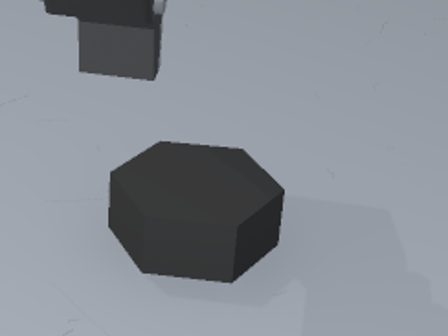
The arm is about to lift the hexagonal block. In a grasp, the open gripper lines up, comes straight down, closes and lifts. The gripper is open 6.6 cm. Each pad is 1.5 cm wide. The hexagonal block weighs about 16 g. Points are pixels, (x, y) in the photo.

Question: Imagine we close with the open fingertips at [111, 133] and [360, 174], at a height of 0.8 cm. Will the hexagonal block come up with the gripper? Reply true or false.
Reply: false
